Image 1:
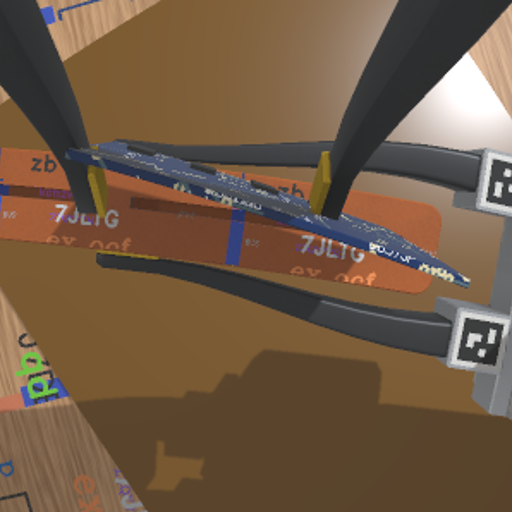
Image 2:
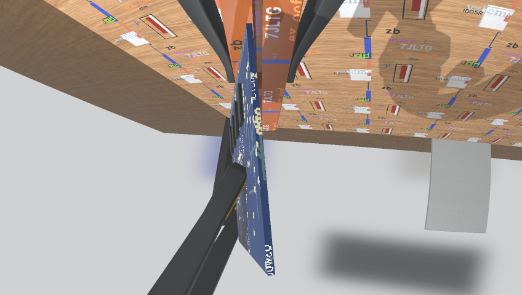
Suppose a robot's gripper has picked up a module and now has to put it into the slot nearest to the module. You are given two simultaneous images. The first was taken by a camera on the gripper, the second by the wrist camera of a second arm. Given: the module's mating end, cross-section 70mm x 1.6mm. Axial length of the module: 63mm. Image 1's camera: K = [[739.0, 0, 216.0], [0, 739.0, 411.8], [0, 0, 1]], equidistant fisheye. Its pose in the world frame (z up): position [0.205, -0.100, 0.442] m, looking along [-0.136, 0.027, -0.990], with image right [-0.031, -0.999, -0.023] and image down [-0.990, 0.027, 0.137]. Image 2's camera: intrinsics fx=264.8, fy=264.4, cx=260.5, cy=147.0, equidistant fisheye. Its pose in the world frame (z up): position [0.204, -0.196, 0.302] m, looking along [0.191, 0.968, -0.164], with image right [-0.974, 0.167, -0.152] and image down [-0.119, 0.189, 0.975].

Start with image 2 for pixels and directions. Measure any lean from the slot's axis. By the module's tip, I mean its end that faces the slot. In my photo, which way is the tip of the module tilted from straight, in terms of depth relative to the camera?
Away from the camera

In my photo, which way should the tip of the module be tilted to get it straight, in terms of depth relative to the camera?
Toward the camera

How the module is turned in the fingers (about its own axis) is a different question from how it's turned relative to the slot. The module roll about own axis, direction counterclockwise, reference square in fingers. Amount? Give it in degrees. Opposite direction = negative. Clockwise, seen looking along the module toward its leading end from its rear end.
-16

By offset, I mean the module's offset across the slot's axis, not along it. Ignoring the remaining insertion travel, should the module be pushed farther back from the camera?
No.

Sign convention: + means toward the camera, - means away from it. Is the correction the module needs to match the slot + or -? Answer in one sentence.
The correction is +.

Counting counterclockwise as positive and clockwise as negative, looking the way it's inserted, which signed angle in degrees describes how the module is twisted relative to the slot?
-10°

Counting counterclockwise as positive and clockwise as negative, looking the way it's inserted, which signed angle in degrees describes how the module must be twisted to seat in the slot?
10°

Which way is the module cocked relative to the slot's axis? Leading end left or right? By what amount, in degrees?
Left, 5 degrees

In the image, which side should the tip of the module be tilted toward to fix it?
Right

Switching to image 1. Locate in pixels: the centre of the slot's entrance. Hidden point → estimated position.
(267, 220)

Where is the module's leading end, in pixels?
(253, 185)

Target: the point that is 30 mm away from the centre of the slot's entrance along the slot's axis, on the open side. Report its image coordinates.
(274, 224)

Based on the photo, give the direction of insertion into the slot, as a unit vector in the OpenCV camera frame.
[0.02, -0.29, 0.96]

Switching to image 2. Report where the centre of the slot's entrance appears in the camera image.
(258, 51)

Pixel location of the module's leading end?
(237, 81)

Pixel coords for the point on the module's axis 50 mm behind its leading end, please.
(246, 215)

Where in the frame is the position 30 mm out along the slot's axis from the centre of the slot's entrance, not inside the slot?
(257, 126)

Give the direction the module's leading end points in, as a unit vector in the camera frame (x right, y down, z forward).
[-0.09, -0.97, 0.23]

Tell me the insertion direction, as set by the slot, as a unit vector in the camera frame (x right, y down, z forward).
[0.00, -0.98, 0.19]

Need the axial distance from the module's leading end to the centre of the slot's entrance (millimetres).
10.4 mm

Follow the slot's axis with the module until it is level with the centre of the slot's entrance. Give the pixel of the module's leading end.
(238, 58)

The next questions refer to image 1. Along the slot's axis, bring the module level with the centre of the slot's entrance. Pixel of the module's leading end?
(252, 186)
